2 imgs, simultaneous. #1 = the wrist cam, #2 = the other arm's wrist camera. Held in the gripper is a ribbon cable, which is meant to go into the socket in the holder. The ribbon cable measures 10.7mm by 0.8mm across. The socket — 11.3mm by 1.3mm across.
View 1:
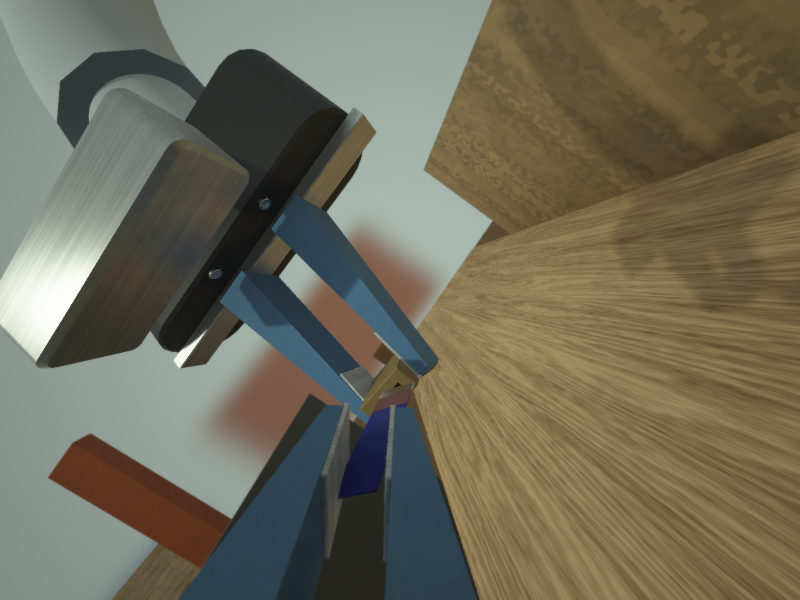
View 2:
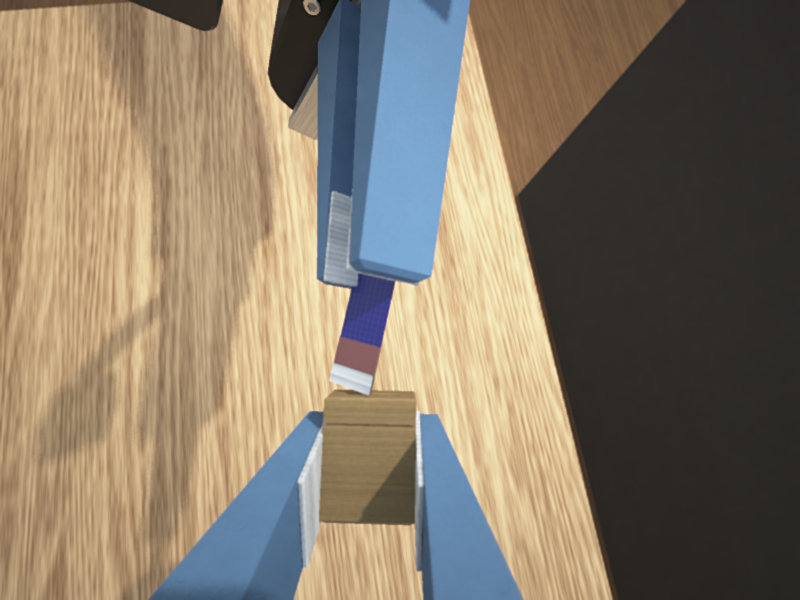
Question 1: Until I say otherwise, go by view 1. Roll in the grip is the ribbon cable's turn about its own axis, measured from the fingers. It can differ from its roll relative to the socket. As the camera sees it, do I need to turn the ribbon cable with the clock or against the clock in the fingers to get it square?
with
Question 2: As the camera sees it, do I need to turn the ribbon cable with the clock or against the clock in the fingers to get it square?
with
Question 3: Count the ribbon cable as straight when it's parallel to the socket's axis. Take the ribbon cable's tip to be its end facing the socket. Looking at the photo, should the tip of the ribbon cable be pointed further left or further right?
It should be pointed further left.
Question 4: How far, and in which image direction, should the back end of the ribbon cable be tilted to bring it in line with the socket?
6° to the right
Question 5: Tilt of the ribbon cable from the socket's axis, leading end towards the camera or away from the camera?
Towards
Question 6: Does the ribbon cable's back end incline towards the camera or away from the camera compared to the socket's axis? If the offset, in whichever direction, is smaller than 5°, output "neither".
Away
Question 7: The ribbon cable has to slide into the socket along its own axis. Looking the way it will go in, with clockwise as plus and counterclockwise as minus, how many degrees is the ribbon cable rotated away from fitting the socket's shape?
+26°
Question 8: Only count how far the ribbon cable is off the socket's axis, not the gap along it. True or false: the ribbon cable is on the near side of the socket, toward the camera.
True
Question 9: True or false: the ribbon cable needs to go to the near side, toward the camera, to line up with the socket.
False
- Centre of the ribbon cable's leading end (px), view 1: [398, 387]
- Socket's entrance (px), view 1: [388, 397]
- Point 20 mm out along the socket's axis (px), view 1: [377, 435]
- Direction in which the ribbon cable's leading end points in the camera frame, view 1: [0.23, -0.26, 0.94]
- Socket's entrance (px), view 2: [372, 393]
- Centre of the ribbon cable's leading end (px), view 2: [349, 387]
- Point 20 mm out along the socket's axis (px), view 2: [374, 300]
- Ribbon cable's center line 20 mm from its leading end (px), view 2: [370, 297]
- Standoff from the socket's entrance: 1.2 mm
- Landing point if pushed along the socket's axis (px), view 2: [349, 393]
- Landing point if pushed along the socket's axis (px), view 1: [398, 386]
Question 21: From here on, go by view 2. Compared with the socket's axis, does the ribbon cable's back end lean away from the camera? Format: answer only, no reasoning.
No
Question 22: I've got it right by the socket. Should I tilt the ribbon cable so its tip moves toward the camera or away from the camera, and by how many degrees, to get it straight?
Tip toward the camera, 2°
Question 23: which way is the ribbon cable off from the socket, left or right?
left
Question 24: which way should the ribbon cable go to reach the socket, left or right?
right
